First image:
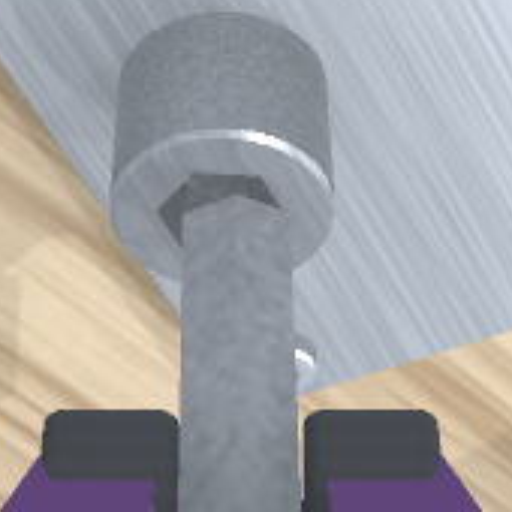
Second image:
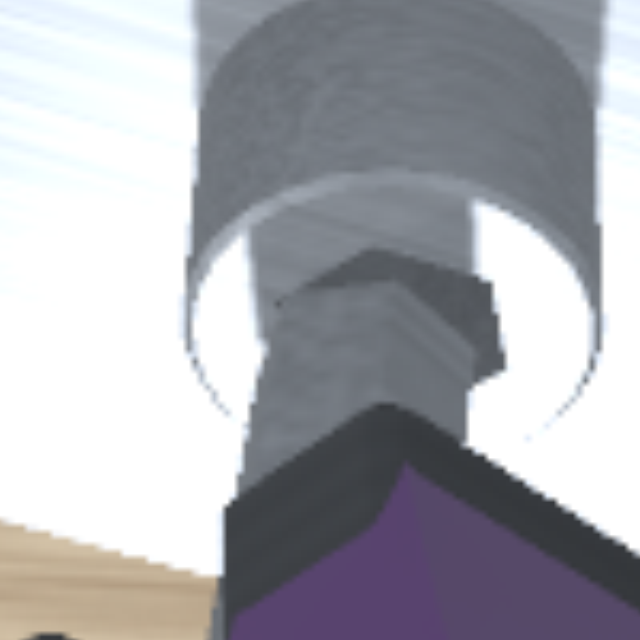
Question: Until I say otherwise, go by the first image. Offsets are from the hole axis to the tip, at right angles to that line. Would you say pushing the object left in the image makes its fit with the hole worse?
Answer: No
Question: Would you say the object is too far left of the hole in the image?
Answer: No
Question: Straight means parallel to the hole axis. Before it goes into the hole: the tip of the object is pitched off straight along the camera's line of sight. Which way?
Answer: Toward the lens
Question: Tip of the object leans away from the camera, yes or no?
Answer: No
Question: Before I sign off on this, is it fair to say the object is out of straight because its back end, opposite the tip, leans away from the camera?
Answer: Yes
